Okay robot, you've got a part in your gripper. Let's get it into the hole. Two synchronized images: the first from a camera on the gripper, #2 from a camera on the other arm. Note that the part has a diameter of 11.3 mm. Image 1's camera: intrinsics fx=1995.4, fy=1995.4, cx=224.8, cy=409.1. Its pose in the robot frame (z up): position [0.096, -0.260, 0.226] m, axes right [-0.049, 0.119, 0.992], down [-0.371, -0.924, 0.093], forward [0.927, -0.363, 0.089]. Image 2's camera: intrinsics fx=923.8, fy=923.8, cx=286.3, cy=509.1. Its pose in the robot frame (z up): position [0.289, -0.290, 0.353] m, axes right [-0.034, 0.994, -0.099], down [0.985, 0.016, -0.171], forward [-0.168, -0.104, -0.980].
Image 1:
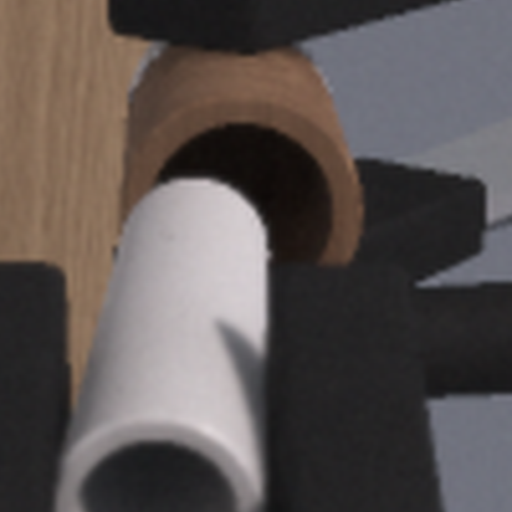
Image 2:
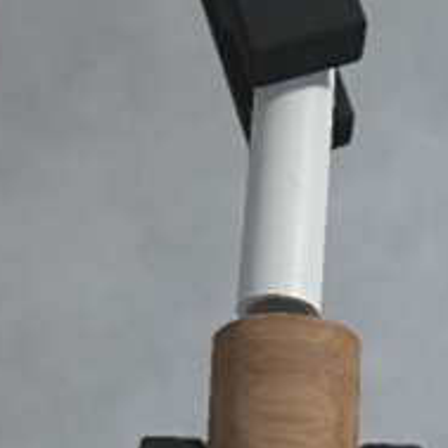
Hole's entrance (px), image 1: (241, 214)
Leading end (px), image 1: (193, 250)
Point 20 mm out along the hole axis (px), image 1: (251, 294)
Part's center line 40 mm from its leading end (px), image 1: (168, 435)
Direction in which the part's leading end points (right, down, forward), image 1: [0.02, -0.34, 0.94]
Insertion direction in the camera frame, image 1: [-0.03, -0.37, 0.93]
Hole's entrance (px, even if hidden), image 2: (286, 341)
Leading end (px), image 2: (277, 313)
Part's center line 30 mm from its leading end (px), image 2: (292, 119)
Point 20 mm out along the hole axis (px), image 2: (292, 199)
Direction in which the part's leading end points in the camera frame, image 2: [-0.07, 0.97, -0.24]
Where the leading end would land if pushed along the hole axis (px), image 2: (276, 351)
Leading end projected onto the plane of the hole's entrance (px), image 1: (192, 230)
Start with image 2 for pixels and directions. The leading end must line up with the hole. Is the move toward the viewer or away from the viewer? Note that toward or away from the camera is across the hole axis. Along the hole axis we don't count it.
Toward
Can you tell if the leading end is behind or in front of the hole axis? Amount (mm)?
Behind, 3.8 mm
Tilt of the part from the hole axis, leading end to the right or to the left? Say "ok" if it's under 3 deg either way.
ok
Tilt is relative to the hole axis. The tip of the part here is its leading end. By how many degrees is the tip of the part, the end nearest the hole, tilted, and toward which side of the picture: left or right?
2° to the left
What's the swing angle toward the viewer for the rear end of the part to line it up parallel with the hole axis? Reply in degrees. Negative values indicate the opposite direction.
3
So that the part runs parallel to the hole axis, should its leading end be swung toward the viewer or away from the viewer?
Away
